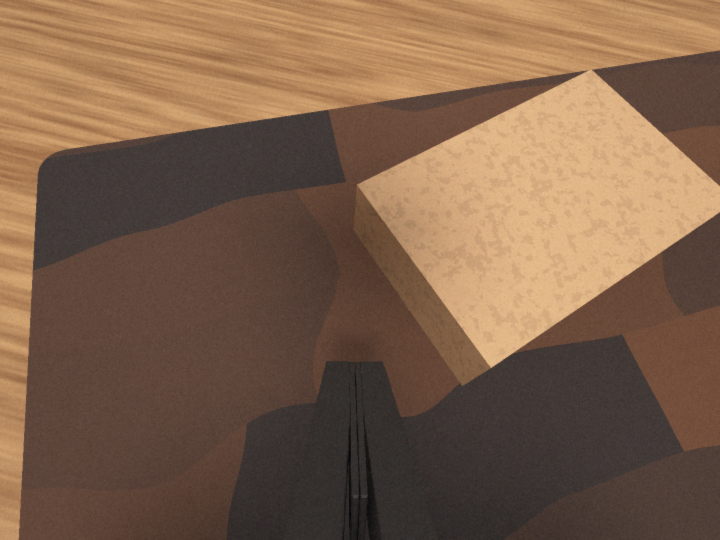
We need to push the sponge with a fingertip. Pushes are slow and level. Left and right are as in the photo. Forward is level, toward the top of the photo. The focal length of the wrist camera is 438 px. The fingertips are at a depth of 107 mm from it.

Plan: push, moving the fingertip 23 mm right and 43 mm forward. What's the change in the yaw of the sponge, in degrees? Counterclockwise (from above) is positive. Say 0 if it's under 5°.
-12
